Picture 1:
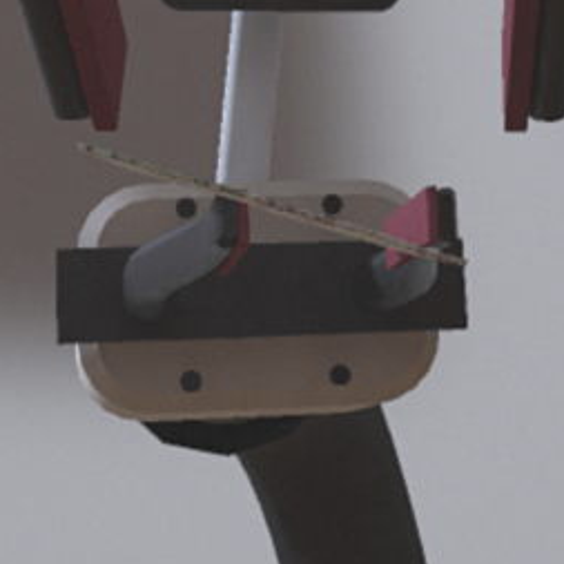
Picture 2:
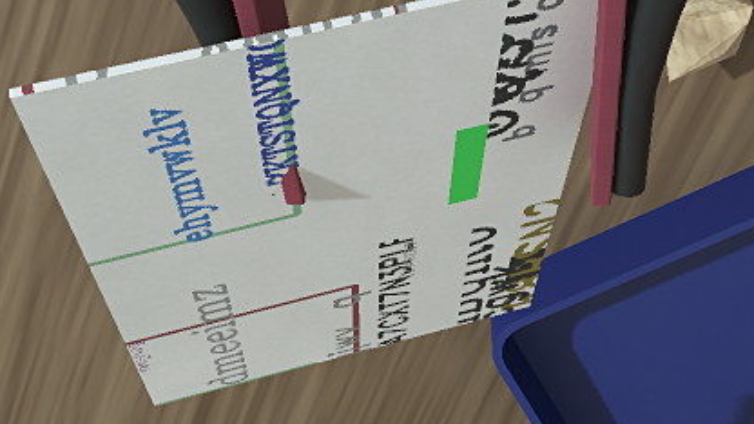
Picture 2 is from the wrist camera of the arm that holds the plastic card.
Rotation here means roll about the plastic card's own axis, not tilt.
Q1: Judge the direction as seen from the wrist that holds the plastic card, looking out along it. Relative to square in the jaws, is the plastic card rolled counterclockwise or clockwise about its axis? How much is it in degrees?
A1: 18° counterclockwise
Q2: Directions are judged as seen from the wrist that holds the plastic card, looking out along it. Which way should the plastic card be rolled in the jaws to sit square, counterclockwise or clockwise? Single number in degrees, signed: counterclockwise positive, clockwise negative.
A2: -18
